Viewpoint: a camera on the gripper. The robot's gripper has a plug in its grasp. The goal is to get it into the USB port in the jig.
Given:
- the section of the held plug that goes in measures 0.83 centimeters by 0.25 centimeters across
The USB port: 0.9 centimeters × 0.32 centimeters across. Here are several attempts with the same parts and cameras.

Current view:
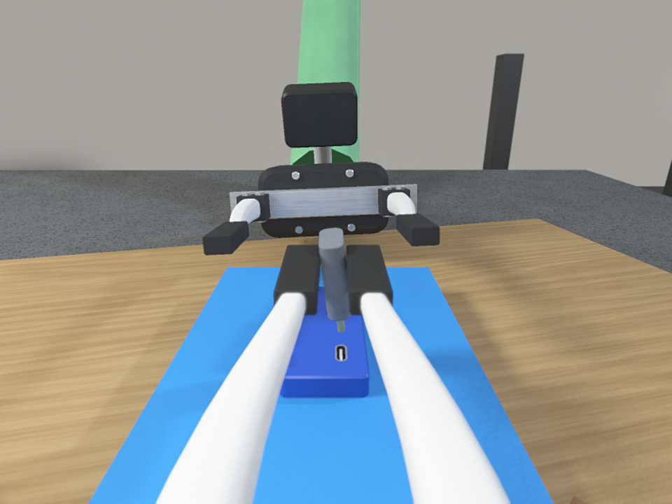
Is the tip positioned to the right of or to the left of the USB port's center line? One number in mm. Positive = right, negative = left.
0.0
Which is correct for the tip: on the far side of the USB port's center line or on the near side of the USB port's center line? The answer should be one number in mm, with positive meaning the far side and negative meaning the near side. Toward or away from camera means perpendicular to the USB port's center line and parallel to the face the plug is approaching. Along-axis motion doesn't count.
+0.2

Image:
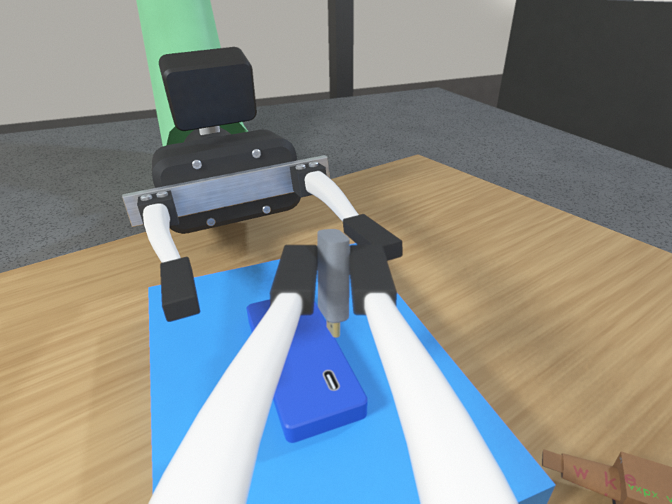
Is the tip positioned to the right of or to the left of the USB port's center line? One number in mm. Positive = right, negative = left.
+1.2
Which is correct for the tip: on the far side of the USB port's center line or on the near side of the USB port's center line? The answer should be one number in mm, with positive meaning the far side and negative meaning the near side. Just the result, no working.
+0.9

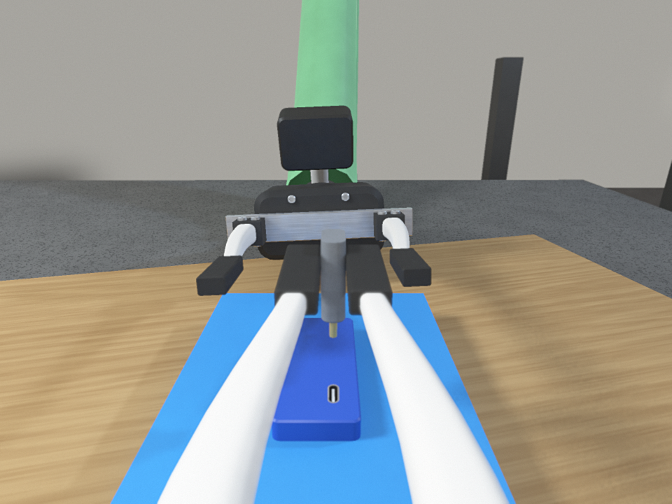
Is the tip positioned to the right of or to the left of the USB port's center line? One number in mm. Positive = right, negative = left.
0.0
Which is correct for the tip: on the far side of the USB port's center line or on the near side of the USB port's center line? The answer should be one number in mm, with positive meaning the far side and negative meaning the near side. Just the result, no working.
0.0

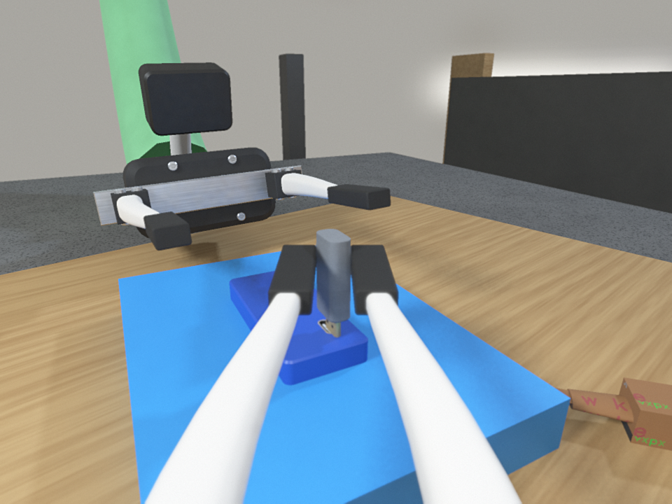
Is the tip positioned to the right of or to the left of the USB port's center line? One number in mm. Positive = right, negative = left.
+2.0
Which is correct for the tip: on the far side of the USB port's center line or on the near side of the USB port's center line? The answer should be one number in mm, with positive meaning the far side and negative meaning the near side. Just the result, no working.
-3.5

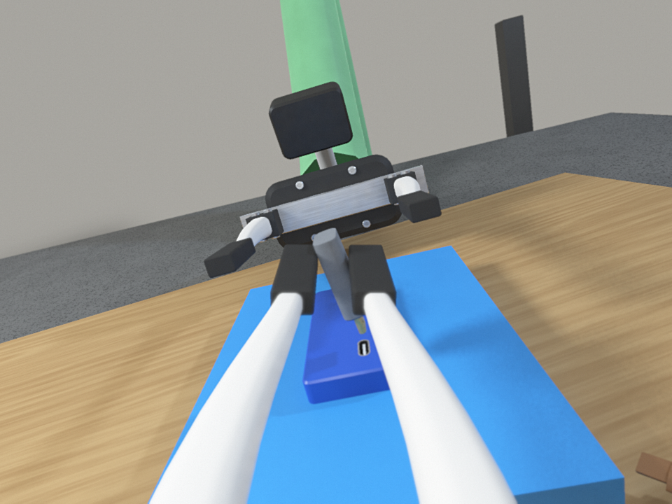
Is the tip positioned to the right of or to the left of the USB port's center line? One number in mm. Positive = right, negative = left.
+1.2
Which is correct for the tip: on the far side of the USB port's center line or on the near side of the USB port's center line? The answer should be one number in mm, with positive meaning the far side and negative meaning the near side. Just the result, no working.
-0.5
